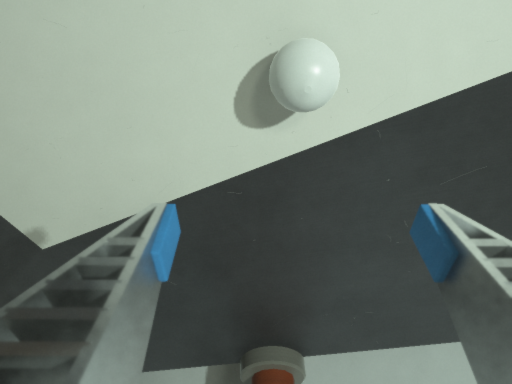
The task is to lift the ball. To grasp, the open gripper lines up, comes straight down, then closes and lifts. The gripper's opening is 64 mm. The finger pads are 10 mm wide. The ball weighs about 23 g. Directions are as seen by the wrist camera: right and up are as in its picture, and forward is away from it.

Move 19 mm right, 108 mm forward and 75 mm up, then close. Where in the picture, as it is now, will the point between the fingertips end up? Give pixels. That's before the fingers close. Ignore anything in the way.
(306, 78)

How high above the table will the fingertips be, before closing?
24 mm

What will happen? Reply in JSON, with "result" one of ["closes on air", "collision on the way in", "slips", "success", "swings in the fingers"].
{"result": "success"}

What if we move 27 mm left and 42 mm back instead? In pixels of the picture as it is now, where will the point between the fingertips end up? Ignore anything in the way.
(146, 240)
